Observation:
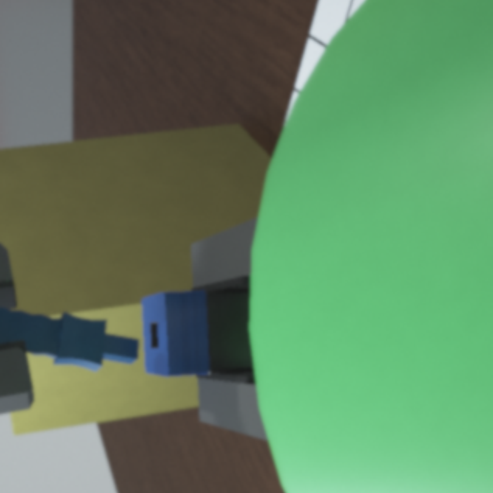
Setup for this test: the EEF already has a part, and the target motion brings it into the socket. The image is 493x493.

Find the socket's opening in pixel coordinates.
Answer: (154, 335)
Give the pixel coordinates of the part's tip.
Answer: (135, 351)
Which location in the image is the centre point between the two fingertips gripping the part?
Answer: (20, 322)
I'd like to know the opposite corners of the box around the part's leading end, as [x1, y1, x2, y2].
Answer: [131, 339, 139, 364]
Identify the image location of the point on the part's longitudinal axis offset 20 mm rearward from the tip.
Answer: (54, 337)
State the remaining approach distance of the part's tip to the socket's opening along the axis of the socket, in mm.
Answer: 5 mm
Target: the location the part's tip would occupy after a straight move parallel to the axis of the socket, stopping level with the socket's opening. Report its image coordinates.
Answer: (155, 350)
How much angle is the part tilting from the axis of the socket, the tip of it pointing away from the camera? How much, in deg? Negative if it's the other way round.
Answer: 2
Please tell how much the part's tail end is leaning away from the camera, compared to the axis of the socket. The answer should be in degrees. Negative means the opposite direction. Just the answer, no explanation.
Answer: -2
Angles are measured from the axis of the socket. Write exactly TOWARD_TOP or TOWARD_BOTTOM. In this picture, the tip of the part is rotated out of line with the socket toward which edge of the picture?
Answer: TOWARD_BOTTOM
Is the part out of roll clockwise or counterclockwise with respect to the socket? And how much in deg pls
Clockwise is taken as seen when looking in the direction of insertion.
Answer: Can't tell exactly from this view: probably between 0 degrees and 36 degrees counterclockwise. A closer look or another angle would help.
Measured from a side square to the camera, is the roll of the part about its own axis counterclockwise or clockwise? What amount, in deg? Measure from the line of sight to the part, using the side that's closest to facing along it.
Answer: Unclear from this view: probably between 8 degrees clockwise and 27 degrees counterclockwise. I'd look again from closer, or from another side.
